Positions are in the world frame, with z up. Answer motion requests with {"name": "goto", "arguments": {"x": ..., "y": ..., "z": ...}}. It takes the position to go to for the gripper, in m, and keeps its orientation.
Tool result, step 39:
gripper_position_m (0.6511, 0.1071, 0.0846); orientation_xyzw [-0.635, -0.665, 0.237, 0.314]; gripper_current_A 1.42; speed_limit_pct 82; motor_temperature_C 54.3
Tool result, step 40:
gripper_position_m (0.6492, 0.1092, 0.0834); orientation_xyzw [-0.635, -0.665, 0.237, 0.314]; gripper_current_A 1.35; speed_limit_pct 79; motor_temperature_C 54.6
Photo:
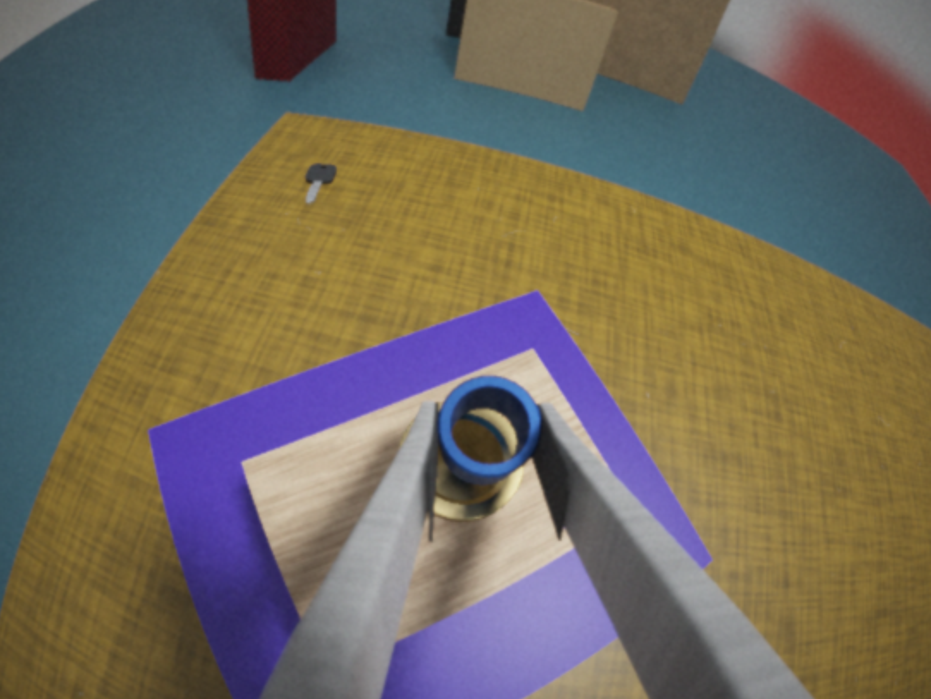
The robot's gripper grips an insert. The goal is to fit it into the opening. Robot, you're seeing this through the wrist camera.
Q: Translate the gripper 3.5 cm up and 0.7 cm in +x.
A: {"name": "goto", "arguments": {"x": 0.6562, "y": 0.1092, "z": 0.1184}}
